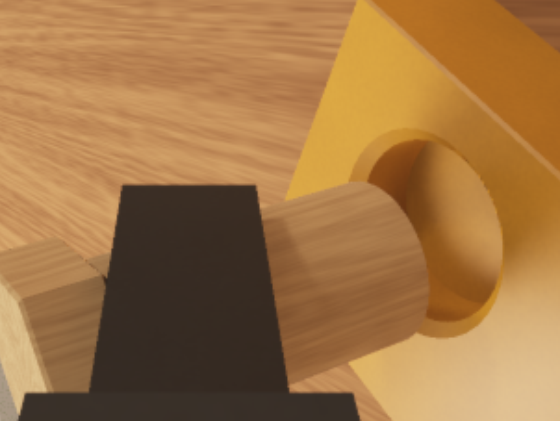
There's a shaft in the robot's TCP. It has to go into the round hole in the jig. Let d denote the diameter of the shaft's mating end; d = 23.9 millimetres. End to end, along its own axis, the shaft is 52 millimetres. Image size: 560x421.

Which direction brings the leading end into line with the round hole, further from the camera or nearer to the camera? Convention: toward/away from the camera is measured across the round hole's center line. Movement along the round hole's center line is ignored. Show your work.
Leading end at (371, 263), round hole at (416, 235)
Gap along the axis ≈ 10.9 mm
Pushed straight in, it lands at (427, 243)
Its miss has a component of 7.9 px nearer to the camera
Scale that way ≈ 4.65 px/mm
Offset = 7.9 / 4.65 = 1.7 mm
Answer: Further

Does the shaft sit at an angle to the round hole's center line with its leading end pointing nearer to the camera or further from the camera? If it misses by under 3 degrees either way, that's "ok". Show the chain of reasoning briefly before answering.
If it were straight, the shaft would be seen about 52° from end-on
It's seen about 56° from end-on
Its rear end leans 56 - 52 = 4° further from the camera, so its leading end points nearer to the camera
Answer: Nearer

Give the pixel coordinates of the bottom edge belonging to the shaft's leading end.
(398, 342)

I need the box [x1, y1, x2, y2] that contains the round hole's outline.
[353, 142, 491, 325]

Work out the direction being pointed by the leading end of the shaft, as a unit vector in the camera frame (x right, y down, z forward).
[0.89, -0.29, 0.36]

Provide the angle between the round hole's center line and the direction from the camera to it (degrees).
48 degrees

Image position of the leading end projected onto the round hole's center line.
(360, 254)

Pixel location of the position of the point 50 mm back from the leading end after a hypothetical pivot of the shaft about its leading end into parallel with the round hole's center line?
(45, 375)
